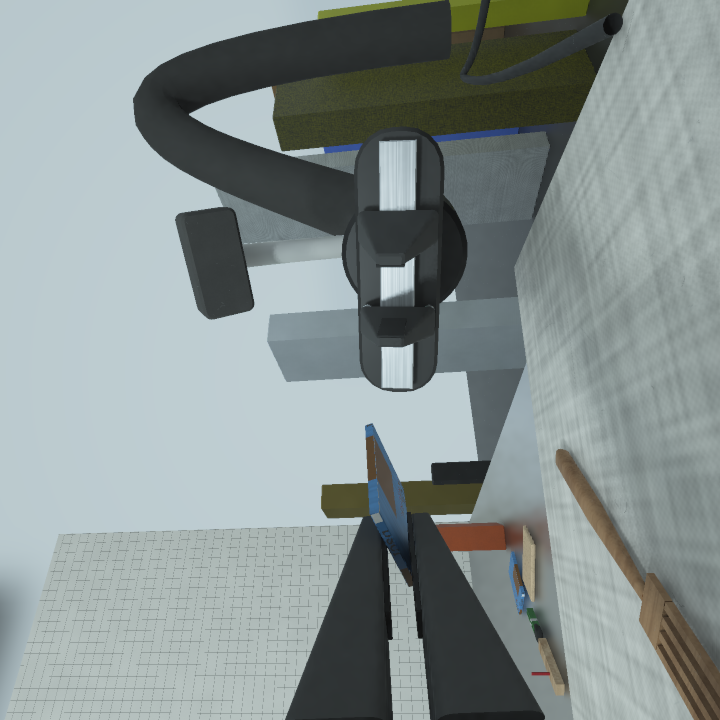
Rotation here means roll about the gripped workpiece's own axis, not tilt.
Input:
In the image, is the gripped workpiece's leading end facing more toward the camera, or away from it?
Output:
Away
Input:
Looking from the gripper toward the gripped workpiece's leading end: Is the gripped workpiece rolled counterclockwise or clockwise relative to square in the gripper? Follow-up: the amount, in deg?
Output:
Counterclockwise, 16.7 degrees
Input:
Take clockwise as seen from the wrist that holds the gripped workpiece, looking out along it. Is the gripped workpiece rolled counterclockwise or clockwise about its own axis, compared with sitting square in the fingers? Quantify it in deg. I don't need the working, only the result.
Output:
Counterclockwise, 16.7 degrees
